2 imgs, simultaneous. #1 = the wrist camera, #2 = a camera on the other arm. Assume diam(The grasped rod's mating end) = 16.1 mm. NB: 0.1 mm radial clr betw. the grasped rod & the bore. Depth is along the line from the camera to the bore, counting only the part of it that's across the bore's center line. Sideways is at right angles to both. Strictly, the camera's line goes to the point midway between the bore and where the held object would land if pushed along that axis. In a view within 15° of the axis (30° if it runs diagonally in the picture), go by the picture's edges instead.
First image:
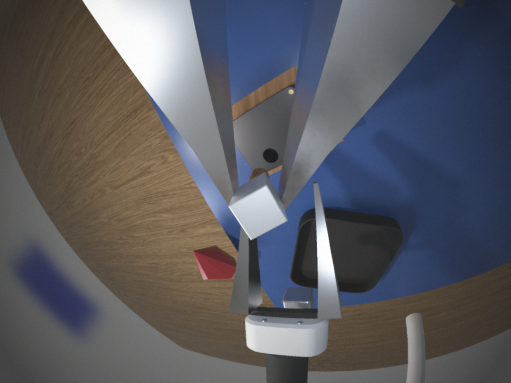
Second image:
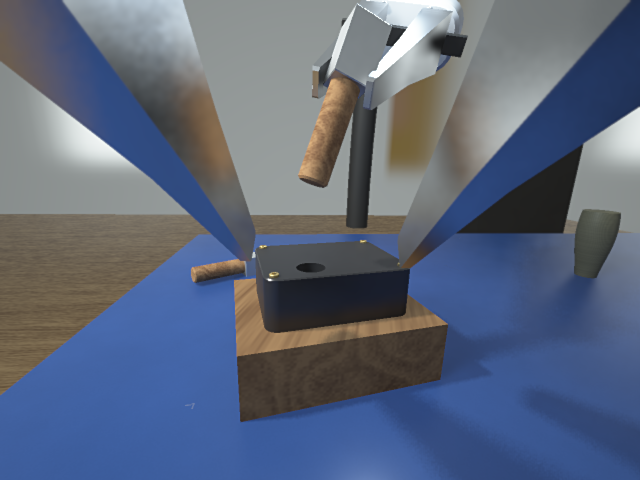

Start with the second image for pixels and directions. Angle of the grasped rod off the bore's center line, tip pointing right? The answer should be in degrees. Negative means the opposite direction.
-18
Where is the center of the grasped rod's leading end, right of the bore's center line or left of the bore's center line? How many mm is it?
0.0 mm
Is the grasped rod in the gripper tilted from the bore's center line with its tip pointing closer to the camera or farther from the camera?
Closer
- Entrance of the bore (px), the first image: (270, 155)
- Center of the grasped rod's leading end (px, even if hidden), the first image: (259, 177)
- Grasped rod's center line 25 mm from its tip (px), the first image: (259, 183)
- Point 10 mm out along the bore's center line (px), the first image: (268, 159)
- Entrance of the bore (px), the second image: (310, 267)
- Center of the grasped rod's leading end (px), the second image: (312, 182)
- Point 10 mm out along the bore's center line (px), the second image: (311, 250)
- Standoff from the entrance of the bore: 46.1 mm
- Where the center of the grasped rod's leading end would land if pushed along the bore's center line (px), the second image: (310, 267)
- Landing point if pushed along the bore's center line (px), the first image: (270, 155)
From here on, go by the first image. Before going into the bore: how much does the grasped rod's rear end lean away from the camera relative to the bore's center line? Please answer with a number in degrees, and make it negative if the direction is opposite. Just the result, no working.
-22
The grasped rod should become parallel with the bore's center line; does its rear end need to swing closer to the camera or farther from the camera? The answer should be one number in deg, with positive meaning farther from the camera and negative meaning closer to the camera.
22
